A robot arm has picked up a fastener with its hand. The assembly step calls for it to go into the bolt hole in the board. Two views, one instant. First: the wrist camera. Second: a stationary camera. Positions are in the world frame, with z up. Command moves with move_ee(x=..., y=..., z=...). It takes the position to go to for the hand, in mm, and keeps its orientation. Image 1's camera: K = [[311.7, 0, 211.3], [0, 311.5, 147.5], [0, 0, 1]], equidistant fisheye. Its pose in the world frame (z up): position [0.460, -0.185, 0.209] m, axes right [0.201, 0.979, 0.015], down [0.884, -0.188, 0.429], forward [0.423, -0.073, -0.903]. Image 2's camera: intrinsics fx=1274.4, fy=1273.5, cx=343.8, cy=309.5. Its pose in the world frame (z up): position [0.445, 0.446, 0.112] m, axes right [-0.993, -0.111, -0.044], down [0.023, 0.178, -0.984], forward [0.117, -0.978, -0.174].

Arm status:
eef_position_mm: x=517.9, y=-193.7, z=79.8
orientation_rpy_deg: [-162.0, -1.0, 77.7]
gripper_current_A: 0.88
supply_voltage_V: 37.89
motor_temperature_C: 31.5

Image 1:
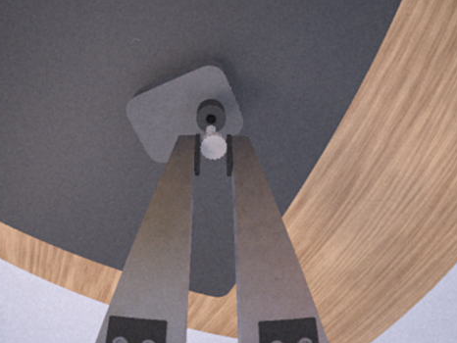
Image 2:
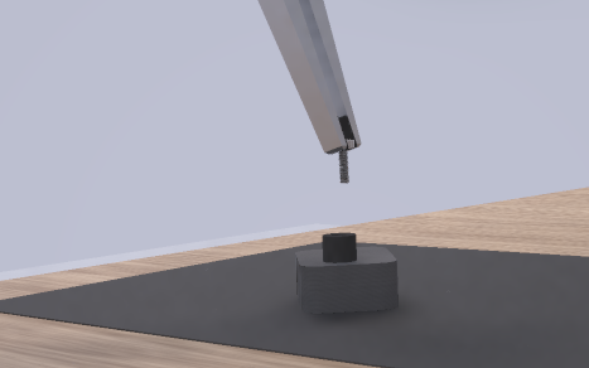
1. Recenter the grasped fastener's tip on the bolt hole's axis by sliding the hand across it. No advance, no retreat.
move_ee(x=522.1, y=-194.0, z=79.8)
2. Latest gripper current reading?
0.88 A
